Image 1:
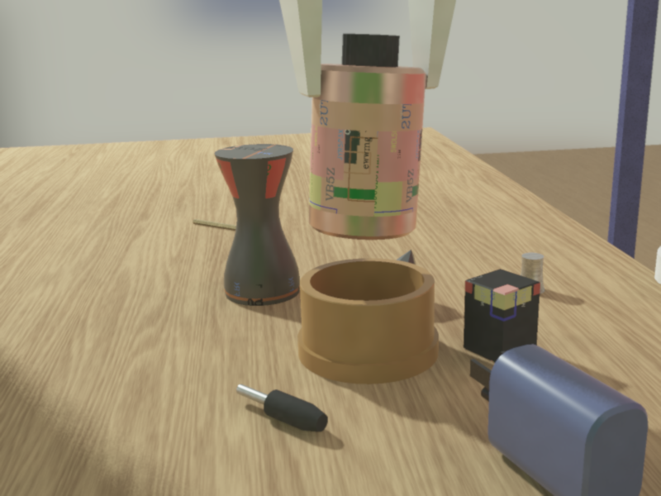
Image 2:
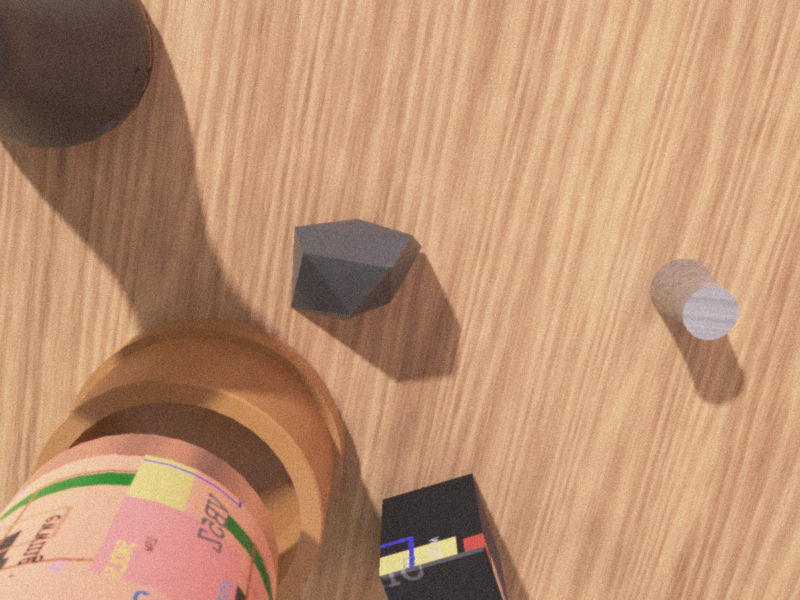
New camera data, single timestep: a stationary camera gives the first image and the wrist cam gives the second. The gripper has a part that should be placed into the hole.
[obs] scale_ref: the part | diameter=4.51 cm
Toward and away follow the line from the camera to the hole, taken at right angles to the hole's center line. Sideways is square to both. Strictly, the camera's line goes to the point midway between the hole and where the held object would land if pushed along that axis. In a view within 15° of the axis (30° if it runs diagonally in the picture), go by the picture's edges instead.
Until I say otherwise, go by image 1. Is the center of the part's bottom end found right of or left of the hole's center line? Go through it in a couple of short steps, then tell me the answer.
Leading end at (362, 228), hole at (366, 279)
Gap along the axis ≈ 21.1 mm
Pushed straight in, it lands at (362, 275)
Its miss has a component of 3.9 px left
Scale that way ≈ 2.35 px/mm
Offset = 3.9 / 2.35 = 1.7 mm
Answer: Left
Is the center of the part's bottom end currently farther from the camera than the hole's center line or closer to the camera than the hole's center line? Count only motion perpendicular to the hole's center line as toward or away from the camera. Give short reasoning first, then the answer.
Image 1: leading end at (362, 228), hole at (366, 279)
Image 2: leading end at (143, 555), hole at (175, 519)
Let g be the gap along the axis, d the offset away from image 1's camera, and s the offset to the right in image 1
s ≈ -1.6 mm
In image 1 it looks 21.6 mm out along the axis: 0.94 g + 0.35 d = 21.6
In image 2 it looks 7.3 mm out along the axis: 0.54 g - 0.84 d - 0.09 s = 7.3
Solving: g = 21.1 mm, d = 5.0 mm
Answer: Farther
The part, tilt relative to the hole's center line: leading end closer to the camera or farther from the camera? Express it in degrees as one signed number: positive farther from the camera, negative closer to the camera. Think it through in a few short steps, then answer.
If it were straight, the part would be seen about 74° from end-on
It's seen about 77° from end-on
Its rear end leans 77 - 74 = 3° farther from the camera, so its leading end points closer to the camera
Answer: -3
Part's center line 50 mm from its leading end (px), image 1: (367, 107)
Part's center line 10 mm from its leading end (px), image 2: (130, 588)
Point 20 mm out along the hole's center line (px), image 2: (146, 579)
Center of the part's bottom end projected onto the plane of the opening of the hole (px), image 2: (174, 494)
